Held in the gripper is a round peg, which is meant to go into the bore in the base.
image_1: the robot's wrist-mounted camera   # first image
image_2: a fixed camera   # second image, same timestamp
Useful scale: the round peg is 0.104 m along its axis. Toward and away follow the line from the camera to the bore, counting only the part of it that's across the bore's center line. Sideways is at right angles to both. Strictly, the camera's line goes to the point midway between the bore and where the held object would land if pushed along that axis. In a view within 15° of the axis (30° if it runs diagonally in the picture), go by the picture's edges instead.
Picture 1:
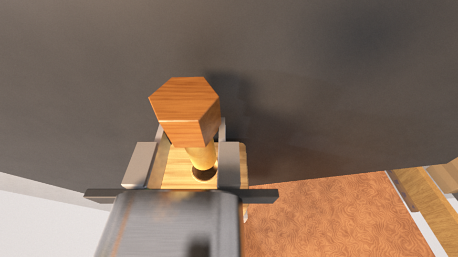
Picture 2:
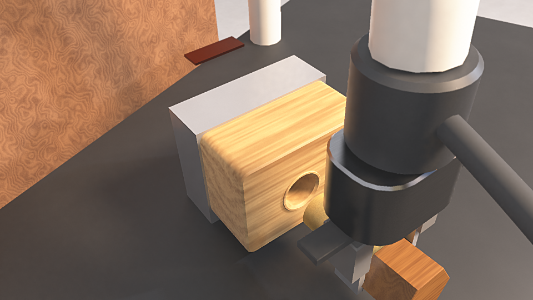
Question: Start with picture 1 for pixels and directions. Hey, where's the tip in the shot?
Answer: (204, 158)
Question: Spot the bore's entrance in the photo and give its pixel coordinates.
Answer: (205, 167)
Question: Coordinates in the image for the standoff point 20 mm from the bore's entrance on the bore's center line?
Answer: (203, 161)
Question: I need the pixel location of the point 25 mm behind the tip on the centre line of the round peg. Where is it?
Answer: (201, 148)
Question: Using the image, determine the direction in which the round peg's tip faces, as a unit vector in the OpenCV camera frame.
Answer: [0.02, 0.55, 0.83]
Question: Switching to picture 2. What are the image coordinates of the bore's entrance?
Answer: (302, 191)
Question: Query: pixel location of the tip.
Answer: (317, 209)
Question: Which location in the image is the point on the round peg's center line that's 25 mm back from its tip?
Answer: (340, 227)
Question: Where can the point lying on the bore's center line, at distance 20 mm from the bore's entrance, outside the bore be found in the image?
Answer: (319, 206)
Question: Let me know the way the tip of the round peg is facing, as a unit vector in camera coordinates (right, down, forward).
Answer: [-0.60, -0.48, 0.64]
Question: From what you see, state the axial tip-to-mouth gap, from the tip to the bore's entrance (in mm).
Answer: 19
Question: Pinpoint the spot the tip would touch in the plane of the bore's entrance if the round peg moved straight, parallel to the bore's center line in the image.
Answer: (302, 195)
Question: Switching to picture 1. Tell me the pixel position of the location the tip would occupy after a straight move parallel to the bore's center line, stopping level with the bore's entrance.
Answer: (205, 164)
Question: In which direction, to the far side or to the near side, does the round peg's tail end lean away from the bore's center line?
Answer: Near side
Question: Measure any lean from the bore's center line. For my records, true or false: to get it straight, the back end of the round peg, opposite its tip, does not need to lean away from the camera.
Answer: False
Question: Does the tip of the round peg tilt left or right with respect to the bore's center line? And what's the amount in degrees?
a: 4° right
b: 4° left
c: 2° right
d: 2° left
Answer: c
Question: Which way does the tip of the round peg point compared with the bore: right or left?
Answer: Right
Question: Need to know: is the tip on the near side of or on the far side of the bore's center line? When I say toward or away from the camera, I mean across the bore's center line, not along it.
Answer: Far side
